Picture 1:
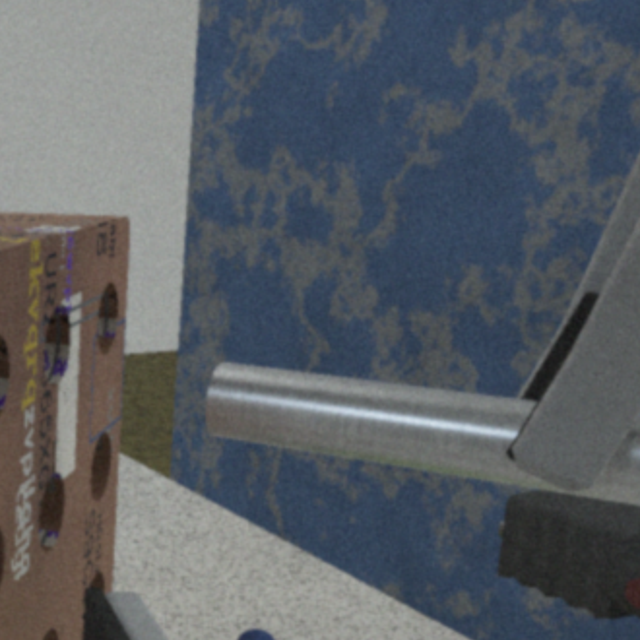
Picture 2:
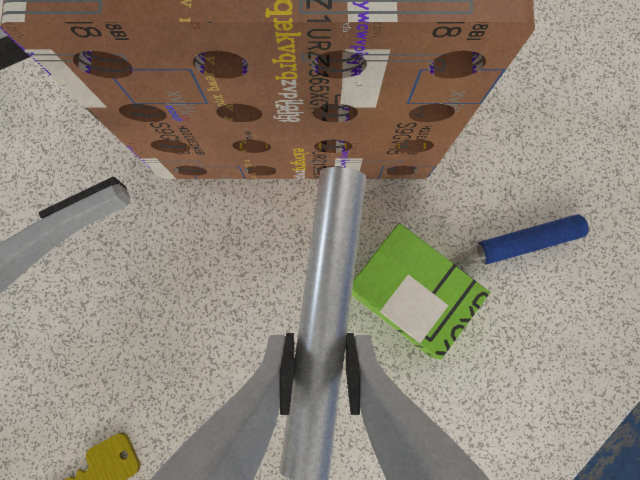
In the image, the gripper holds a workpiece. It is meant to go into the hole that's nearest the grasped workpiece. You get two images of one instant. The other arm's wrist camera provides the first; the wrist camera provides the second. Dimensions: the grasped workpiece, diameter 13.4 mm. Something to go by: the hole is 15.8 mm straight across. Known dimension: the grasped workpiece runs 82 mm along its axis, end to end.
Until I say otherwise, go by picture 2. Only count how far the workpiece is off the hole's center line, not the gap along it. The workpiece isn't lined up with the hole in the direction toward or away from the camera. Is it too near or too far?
Too far
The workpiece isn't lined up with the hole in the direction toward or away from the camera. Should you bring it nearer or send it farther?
Nearer
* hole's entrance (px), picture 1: [57, 345]
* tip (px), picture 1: [218, 399]
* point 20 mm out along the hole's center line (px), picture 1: [163, 354]
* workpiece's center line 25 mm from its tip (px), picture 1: [366, 420]
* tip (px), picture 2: [343, 174]
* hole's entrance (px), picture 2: [339, 65]
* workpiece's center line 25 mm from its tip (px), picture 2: [332, 259]
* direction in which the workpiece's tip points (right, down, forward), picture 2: [0.13, -0.98, 0.16]
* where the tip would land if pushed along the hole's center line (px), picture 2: [342, 77]
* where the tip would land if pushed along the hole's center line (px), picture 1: [58, 382]
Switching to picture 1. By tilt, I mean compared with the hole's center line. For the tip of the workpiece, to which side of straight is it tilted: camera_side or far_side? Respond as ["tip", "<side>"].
["tip", "far_side"]
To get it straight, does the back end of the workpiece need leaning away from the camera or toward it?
Away from the camera
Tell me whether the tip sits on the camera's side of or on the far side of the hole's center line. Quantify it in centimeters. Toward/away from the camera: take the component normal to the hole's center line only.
0.29 cm to the far side
